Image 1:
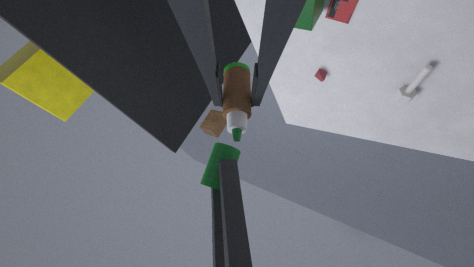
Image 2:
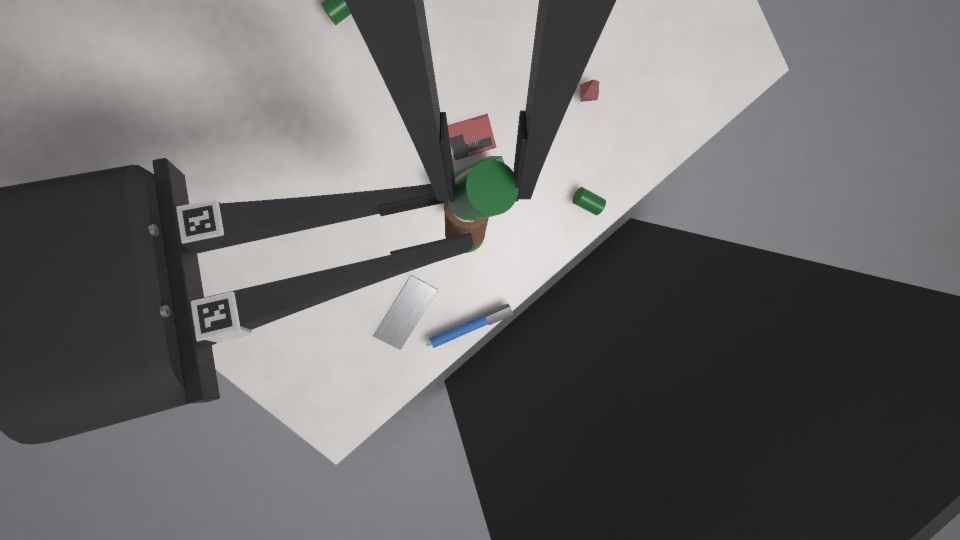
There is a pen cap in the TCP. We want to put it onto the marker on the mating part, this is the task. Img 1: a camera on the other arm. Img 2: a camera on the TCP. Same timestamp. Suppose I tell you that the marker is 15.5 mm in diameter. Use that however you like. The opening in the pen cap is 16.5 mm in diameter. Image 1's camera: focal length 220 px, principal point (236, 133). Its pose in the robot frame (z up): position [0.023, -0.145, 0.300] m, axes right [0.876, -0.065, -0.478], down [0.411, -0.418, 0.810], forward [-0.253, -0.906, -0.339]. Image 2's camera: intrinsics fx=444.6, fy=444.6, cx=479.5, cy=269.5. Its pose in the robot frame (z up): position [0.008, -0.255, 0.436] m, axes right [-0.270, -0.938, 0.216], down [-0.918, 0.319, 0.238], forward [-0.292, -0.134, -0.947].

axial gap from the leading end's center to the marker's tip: 6.0 mm
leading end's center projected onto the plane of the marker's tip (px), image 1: (228, 139)
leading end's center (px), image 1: (227, 147)
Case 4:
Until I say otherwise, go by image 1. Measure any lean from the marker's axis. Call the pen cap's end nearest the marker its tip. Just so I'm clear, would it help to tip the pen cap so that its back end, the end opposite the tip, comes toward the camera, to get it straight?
Yes
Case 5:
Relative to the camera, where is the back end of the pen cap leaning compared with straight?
Away from the camera
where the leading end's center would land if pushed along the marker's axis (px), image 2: (469, 202)
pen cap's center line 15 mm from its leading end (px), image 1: (220, 168)
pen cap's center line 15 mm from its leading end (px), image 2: (480, 192)
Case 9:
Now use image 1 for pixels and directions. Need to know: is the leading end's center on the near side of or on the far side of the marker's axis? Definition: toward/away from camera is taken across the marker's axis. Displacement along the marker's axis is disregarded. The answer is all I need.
near side
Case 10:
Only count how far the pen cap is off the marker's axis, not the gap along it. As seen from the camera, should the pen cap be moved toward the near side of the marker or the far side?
far
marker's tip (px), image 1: (236, 140)
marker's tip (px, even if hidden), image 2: (469, 188)
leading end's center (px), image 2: (469, 197)
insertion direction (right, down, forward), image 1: [0.00, -0.91, 0.42]
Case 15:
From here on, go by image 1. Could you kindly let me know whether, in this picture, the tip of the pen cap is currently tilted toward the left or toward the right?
The tip is tilted toward the right.
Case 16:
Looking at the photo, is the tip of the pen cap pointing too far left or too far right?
It's pointing too far right.
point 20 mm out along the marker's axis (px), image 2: (470, 166)
